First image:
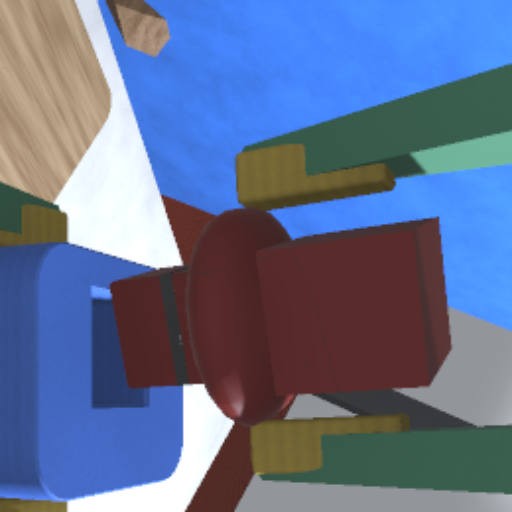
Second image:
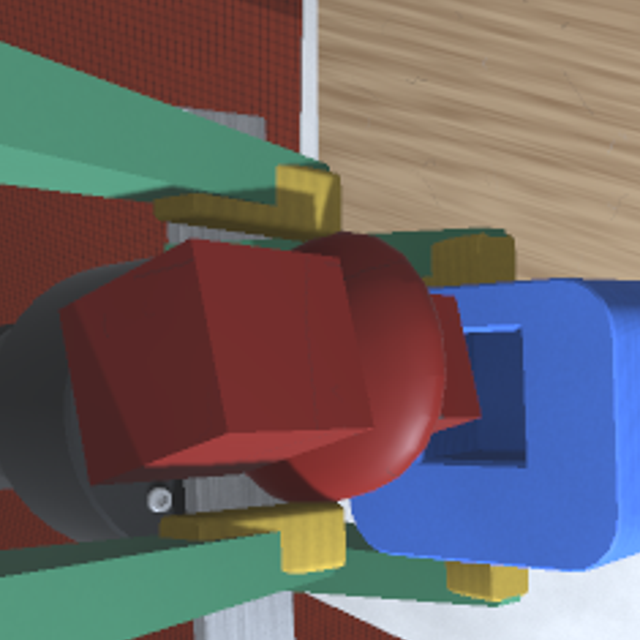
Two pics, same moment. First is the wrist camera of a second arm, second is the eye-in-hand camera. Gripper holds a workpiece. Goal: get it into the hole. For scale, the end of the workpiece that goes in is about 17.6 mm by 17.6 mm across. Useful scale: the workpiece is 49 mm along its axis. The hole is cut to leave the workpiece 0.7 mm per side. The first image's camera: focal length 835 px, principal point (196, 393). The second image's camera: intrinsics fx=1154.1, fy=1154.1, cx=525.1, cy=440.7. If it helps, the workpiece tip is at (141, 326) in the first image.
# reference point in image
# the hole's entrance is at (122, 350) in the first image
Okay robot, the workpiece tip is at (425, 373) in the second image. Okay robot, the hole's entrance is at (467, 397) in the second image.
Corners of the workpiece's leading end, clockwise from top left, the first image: (109, 284), (154, 271), (170, 363), (127, 385)
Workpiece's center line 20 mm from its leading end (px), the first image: (251, 314)
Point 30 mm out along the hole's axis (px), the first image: (283, 346)
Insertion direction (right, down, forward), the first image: [-0.91, 0.00, 0.42]
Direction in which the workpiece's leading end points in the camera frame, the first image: [-0.91, 0.06, 0.42]
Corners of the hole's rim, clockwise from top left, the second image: (415, 334), (517, 330), (522, 462), (421, 459)
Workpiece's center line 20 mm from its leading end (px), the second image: (325, 371)
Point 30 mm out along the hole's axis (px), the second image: (321, 411)
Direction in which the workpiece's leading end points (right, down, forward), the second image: [0.58, -0.03, 0.82]
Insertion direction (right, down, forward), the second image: [0.58, -0.09, 0.81]
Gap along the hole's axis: 5.7 mm
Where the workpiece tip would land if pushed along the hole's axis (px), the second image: (449, 371)
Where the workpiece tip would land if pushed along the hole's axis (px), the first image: (112, 327)
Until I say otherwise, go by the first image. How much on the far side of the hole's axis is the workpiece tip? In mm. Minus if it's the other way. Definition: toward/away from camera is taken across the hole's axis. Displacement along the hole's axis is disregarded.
-2.9
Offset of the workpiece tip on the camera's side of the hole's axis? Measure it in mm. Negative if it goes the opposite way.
2.9
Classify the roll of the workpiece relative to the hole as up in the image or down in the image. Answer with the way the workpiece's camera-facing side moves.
Down
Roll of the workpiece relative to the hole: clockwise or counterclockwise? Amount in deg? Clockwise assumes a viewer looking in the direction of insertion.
15° counterclockwise
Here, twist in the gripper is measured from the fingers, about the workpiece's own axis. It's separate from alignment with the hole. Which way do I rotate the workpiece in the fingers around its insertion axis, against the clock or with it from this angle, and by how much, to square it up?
With the clock, 15°
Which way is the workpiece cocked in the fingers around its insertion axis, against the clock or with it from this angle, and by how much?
Against the clock, 15°
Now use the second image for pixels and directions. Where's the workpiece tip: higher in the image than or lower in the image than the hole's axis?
Higher
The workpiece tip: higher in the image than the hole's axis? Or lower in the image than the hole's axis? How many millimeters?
3.9 mm higher
